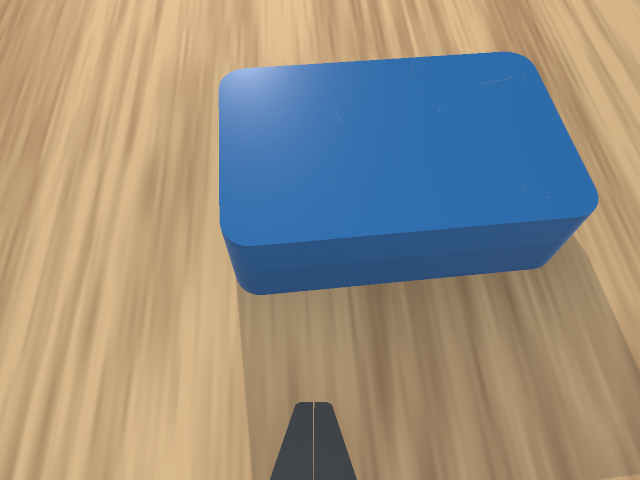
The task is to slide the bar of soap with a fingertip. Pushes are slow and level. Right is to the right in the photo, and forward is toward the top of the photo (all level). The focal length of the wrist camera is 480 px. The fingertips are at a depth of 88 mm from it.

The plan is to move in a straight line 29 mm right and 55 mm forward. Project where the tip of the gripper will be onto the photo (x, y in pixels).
(435, 173)

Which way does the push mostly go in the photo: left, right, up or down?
up

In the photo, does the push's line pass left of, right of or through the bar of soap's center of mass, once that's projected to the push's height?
Right of it

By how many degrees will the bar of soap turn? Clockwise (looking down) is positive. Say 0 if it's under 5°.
-20
